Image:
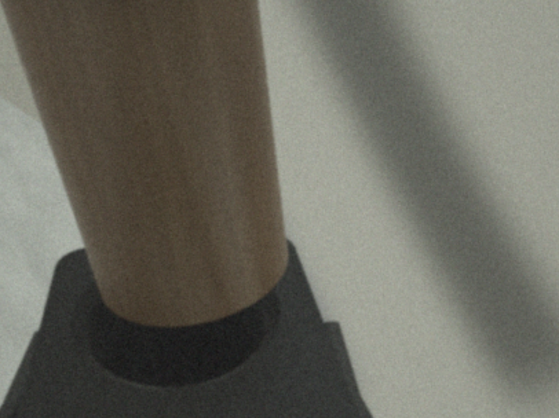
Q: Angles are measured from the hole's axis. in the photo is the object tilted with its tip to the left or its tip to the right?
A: right

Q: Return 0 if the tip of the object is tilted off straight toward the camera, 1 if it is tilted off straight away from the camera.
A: 0

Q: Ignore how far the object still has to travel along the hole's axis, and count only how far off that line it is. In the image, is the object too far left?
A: No

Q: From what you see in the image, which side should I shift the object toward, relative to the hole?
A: The left

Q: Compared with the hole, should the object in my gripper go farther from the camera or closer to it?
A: It should go farther from the camera.

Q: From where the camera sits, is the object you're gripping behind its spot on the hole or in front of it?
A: In front
